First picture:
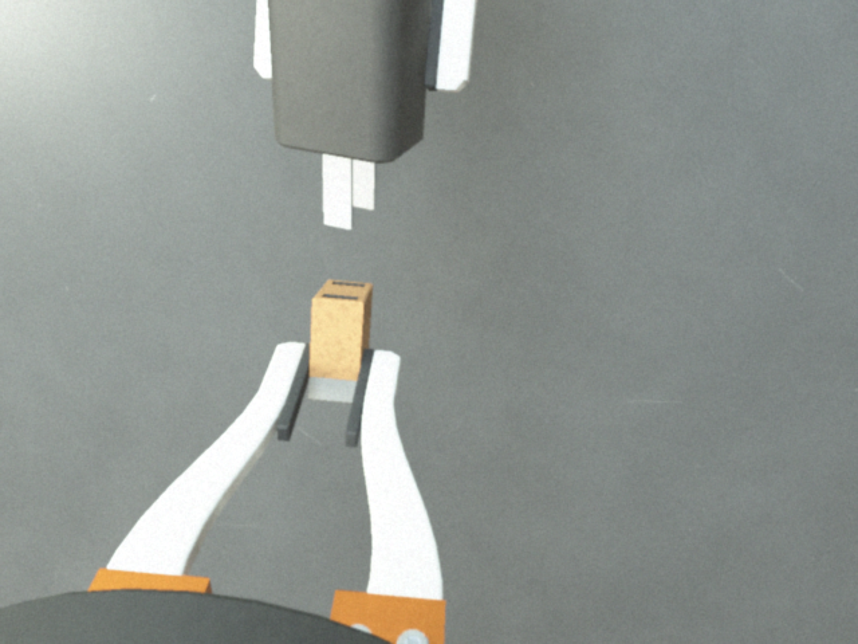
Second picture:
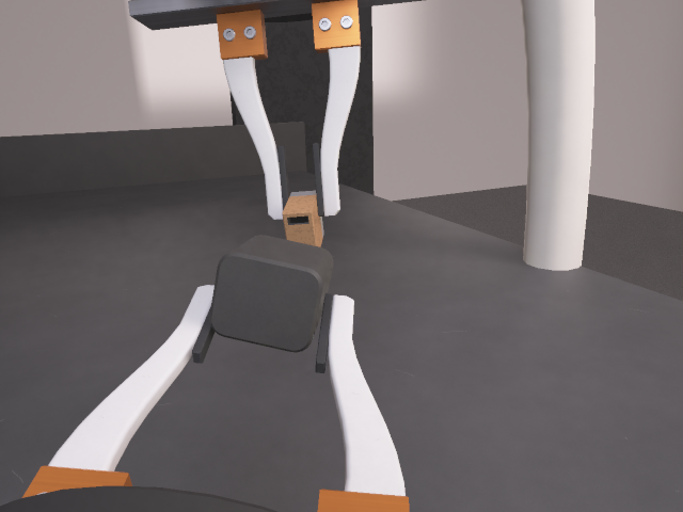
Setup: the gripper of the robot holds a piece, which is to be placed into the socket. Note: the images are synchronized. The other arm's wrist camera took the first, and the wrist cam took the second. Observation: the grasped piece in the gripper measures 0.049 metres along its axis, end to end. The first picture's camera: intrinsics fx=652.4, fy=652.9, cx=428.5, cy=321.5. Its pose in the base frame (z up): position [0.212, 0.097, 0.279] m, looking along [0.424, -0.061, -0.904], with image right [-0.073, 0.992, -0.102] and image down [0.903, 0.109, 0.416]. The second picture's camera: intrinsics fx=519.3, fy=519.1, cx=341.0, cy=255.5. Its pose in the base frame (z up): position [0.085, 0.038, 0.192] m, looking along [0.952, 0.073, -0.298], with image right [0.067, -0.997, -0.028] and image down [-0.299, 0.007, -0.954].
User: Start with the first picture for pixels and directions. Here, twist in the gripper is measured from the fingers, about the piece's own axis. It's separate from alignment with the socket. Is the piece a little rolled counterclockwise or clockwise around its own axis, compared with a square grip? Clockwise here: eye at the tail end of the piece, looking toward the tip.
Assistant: Clockwise

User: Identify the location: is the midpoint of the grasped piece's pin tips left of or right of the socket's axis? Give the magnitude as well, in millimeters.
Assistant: Right, 1 mm

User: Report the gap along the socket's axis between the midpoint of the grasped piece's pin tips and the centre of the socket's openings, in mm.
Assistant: 17 mm

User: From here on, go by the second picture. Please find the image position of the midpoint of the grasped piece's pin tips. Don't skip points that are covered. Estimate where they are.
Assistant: (295, 264)

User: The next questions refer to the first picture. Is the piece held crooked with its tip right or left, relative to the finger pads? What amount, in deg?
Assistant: Left, 3°

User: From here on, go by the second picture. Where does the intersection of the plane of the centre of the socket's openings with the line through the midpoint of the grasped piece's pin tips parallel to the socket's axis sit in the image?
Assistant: (301, 244)

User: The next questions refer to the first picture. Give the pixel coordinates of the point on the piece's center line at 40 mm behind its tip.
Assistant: (351, 27)

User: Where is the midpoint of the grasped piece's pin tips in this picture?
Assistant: (350, 216)

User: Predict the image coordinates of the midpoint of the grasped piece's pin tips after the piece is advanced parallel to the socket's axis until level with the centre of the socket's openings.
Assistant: (347, 286)

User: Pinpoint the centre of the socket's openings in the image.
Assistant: (344, 290)

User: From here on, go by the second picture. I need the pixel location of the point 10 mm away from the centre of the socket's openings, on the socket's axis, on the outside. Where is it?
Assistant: (296, 247)

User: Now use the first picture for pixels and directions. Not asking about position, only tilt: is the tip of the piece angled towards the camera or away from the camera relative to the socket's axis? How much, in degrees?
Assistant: Away, 15°

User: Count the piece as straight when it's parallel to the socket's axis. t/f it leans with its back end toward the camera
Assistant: true

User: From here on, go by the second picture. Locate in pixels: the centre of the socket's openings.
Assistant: (300, 236)

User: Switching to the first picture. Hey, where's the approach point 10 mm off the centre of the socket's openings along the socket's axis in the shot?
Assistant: (346, 247)

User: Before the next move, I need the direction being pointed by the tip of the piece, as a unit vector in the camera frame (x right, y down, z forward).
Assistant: [-0.07, 0.85, 0.52]

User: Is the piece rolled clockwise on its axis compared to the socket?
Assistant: Yes

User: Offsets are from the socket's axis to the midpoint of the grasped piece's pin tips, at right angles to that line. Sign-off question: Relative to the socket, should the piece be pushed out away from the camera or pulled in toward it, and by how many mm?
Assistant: In toward the camera, 4 mm

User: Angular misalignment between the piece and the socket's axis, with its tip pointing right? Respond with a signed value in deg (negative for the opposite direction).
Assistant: 3

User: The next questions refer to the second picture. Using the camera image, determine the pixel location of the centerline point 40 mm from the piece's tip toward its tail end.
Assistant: (271, 295)

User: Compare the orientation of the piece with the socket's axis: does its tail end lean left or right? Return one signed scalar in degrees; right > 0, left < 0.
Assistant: -5

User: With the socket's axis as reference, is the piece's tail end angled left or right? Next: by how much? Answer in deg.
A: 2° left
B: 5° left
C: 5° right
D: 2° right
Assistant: B
